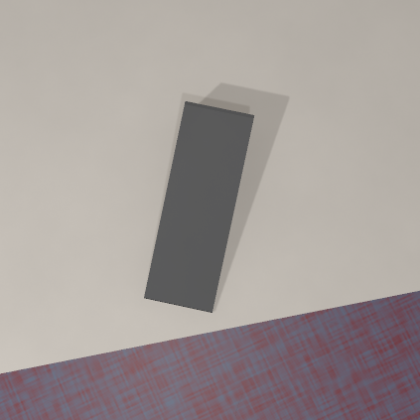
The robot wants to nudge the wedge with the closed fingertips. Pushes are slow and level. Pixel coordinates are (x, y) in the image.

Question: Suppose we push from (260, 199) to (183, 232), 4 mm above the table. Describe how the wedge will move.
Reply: It slides, and turns clockwise by about 20° (seen from above).

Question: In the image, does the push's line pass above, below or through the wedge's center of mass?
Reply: Below it
